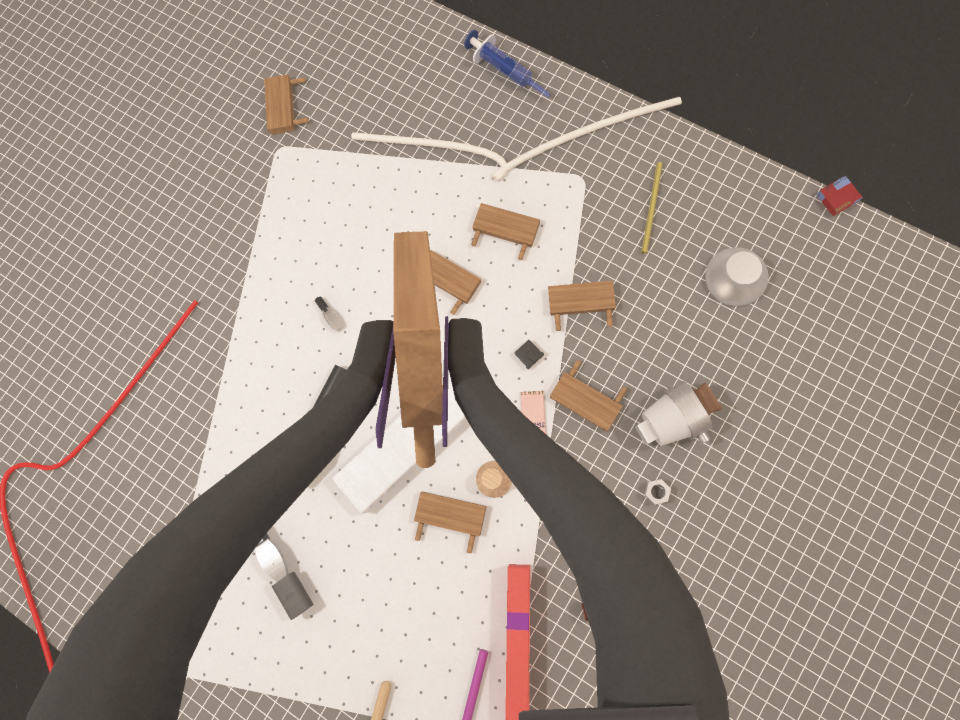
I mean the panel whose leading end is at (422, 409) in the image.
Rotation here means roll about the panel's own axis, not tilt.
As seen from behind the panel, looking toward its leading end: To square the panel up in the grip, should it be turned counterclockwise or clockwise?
clockwise
